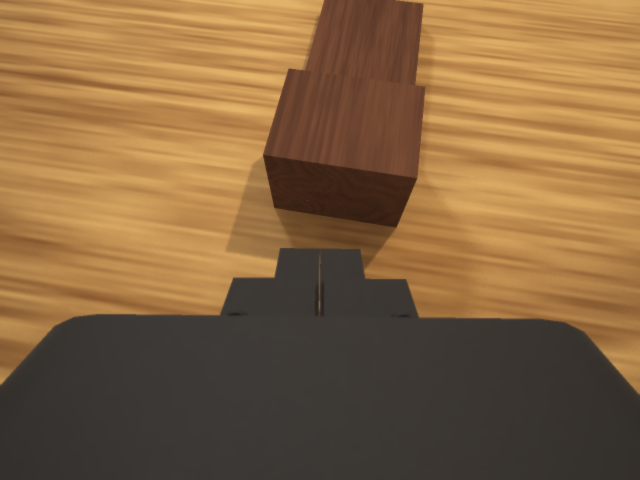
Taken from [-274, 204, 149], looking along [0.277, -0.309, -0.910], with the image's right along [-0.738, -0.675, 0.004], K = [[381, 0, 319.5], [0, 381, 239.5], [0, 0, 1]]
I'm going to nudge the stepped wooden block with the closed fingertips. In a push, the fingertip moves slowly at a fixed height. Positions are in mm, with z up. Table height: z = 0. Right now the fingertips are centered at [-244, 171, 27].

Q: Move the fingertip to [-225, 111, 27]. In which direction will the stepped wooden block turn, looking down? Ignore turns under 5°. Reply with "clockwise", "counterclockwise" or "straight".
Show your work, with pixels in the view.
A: The push goes from [319, 267] to [385, 135].
In the view, it goes mostly up.
The center of mass is at [352, 112]. Projected to the push's height, it's at [355, 90].
The push's line passes right of the center of mass.
Pushing up, right of the center of mass, turns it counterclockwise.
Answer: counterclockwise

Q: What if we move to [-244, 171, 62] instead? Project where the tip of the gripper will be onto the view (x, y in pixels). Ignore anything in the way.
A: [320, 220]

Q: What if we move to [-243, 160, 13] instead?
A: [338, 259]
